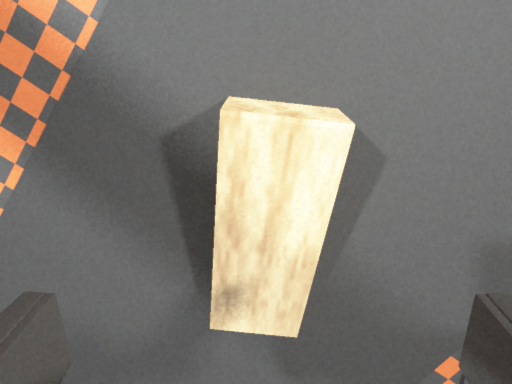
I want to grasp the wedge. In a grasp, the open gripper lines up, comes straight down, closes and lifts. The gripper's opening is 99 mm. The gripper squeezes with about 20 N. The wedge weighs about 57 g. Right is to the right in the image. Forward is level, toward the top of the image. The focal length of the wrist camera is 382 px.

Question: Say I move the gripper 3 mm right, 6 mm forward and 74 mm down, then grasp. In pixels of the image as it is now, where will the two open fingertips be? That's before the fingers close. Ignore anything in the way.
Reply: (154, 196) and (389, 195)

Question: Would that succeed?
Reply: Yes

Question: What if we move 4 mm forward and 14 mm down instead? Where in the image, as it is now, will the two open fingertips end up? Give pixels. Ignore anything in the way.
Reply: (86, 284) and (443, 285)

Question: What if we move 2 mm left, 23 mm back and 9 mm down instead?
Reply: (87, 371) and (428, 374)

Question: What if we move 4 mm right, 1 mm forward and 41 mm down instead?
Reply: (132, 244) and (418, 244)
